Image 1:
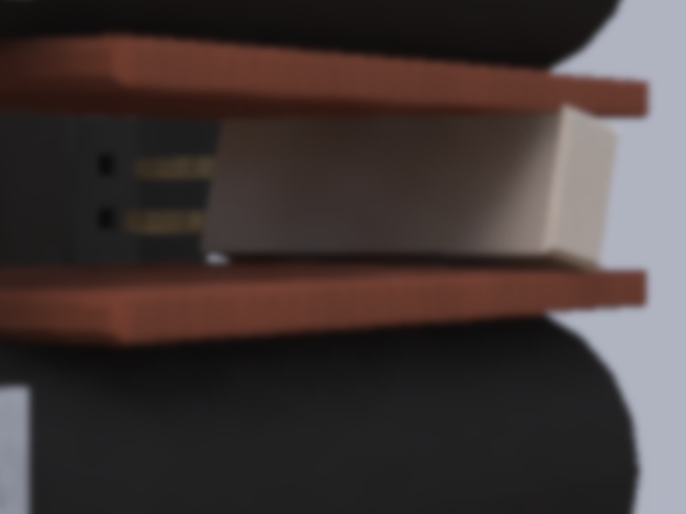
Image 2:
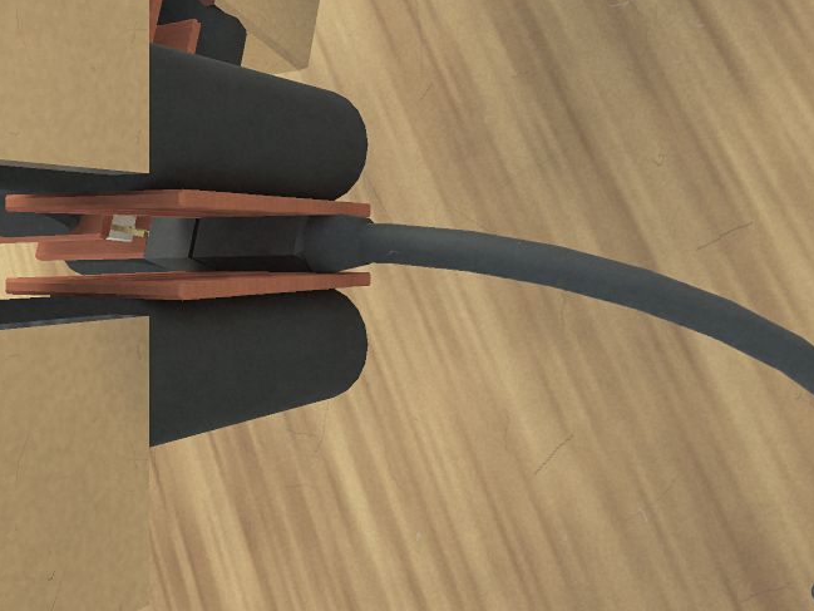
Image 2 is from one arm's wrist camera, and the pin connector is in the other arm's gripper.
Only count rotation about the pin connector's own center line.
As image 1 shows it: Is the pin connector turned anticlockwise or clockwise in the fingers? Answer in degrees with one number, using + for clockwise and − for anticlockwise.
13
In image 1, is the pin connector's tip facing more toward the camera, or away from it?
Away
